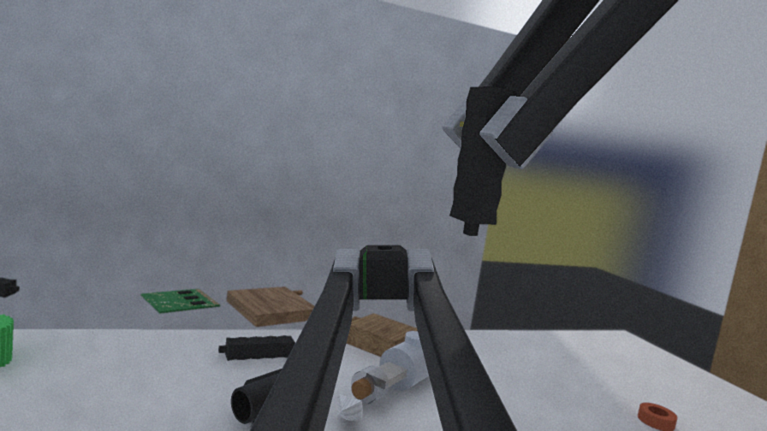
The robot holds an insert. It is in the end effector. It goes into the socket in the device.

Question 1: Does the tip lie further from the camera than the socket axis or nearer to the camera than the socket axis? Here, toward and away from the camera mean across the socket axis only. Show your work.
Tip at (470, 234), socket at (384, 247)
Gap along the axis ≈ 4.0 mm
Pushed straight in, it lands at (469, 246)
Its miss has a component of 3.4 px further from the camera
Scale that way ≈ 0.7 px/mm
Offset = 3.4 / 0.7 = 4.9 mm
Final answer: Further
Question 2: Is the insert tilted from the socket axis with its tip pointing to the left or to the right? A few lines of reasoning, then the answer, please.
Tip at (470, 234)
30 mm back along its center line: (484, 146)
If it were straight, that would be at (472, 145)
The difference has a component of 11.2 px to the right
At about 3.08 px/mm, that's 11.2 / 3.08 = 3.6 mm
Its tail end leans asin(3.6 / 30) = 7° that way, so its tip points to the left
Final answer: Left
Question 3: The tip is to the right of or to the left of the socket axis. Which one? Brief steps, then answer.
Tip at (470, 234), socket at (384, 247)
Gap along the axis ≈ 4.0 mm
Pushed straight in, it lands at (469, 246)
Its miss has a component of 85.0 px to the right
Scale that way ≈ 2.97 px/mm
Offset = 85.0 / 2.97 = 28.6 mm
Final answer: Right
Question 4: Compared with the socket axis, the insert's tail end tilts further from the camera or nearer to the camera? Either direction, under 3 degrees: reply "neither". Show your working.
If it were straight, the insert would be seen about 78° from end-on
It's seen about 79° from end-on
Its tail end leans 79 - 78 = 1° further from the camera, so its tip points nearer to the camera
Final answer: neither
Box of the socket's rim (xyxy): [377, 246, 391, 249]
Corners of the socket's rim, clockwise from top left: (378, 246), (391, 246), (391, 249), (377, 249)
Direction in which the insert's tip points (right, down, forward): [-0.12, 0.98, 0.17]
